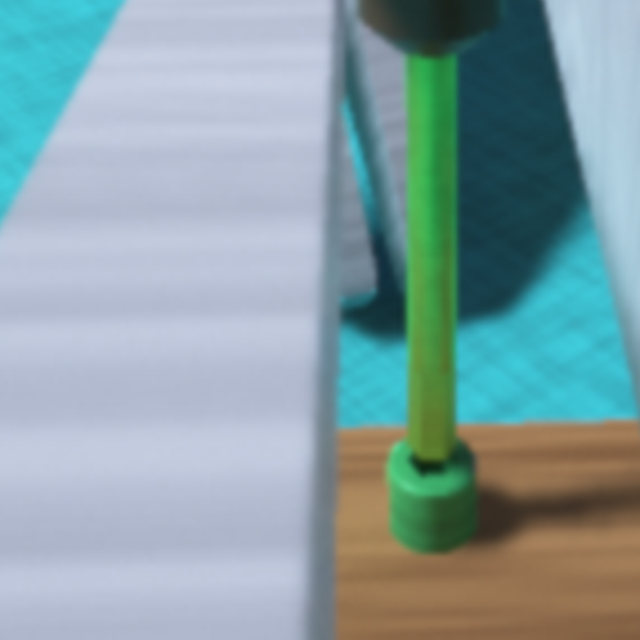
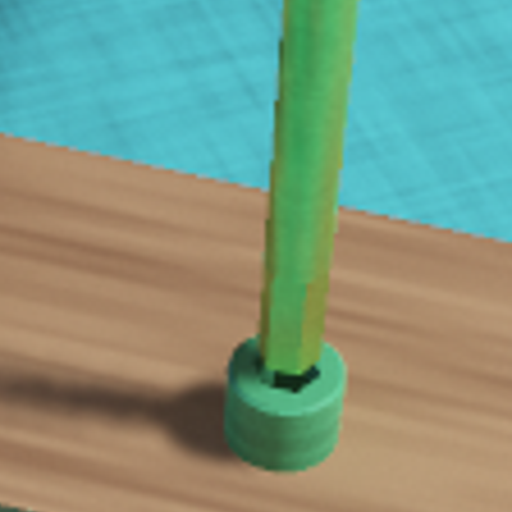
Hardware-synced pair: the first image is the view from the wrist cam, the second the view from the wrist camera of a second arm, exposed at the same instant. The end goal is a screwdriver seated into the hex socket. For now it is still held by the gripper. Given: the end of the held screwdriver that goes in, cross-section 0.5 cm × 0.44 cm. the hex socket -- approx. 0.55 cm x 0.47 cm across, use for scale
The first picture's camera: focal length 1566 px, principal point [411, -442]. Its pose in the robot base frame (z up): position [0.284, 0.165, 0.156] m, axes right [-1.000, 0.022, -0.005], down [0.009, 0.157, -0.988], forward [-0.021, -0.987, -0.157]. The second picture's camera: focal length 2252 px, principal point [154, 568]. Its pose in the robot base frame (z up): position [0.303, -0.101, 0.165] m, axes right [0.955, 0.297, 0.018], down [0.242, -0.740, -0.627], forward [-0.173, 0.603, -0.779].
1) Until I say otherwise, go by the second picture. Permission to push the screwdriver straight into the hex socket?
Yes. It's lined up and straight, so guide it straight in.
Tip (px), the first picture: [432, 447]
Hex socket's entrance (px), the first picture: [432, 459]
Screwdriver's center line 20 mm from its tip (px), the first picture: [431, 268]
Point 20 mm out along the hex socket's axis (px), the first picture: [432, 281]
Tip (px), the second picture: [288, 354]
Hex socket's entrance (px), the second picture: [287, 368]
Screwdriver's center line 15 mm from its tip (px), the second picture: [302, 208]
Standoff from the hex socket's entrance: 1.5 mm
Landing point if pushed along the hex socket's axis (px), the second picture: [287, 368]
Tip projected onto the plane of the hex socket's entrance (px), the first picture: [432, 459]
